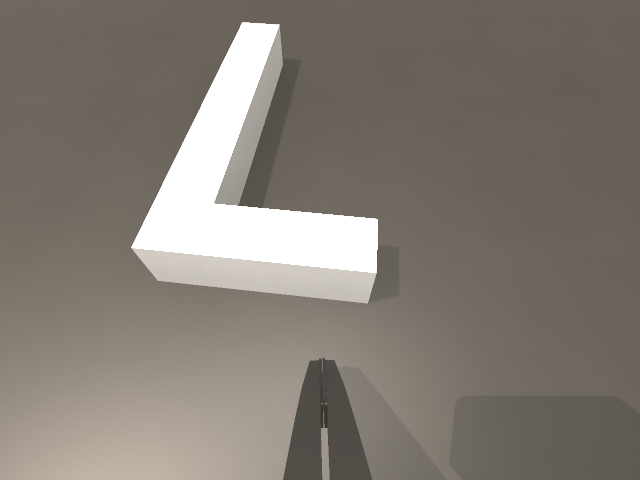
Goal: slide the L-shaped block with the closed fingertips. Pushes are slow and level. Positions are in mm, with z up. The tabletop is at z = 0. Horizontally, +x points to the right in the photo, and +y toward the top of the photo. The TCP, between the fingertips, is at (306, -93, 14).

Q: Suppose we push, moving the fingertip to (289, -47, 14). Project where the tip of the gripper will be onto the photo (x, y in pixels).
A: (277, 245)

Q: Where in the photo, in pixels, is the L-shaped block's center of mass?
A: (244, 156)

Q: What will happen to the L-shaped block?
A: It slides along with almost no turn.

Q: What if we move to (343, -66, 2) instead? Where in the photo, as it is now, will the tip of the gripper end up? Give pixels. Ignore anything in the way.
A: (417, 302)

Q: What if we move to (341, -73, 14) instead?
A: (421, 308)

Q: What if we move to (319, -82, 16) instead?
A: (361, 330)
